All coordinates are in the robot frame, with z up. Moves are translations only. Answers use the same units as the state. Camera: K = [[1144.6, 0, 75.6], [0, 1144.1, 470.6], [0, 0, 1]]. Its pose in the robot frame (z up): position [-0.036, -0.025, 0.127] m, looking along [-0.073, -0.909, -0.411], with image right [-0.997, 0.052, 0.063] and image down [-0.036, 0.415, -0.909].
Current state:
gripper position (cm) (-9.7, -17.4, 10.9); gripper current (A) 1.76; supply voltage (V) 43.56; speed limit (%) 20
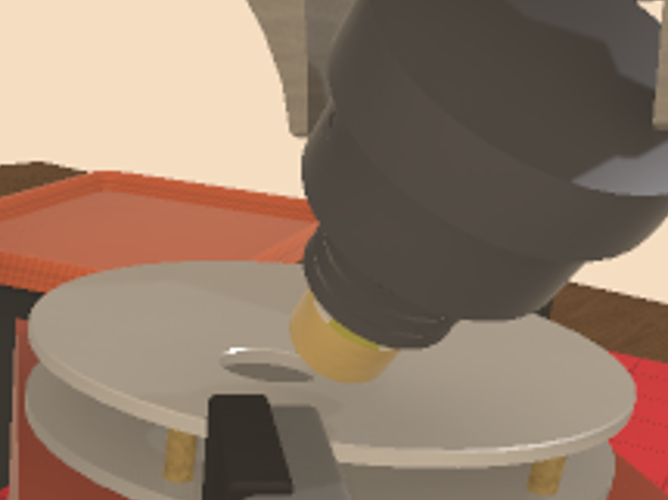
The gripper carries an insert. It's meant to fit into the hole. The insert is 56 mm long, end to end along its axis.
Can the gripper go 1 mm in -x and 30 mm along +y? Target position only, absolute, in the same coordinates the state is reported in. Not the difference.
(-9.8, -14.4, 10.9)
